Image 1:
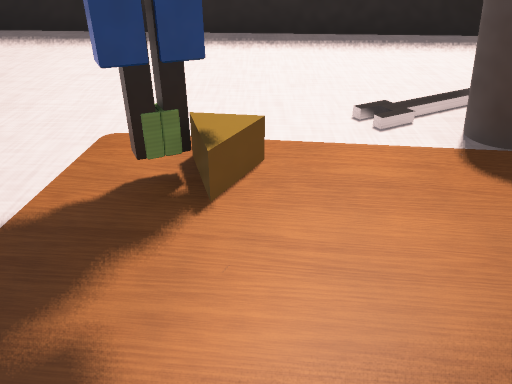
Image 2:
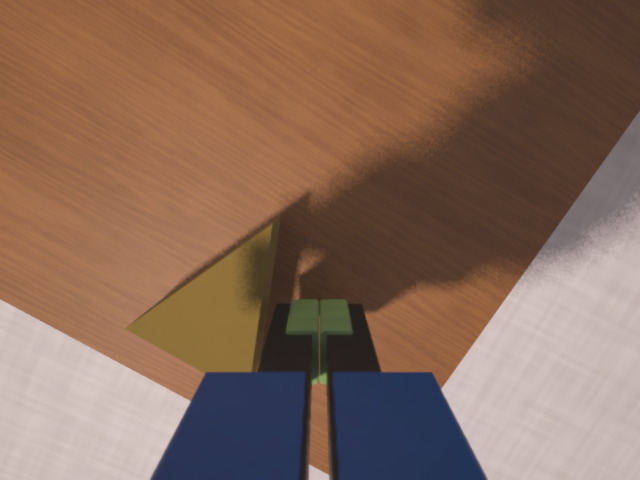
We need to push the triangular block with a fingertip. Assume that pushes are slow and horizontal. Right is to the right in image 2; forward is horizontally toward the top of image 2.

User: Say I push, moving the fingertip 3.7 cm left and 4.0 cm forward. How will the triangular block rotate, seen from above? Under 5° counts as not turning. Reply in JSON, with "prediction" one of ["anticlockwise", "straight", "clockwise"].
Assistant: {"prediction": "anticlockwise"}
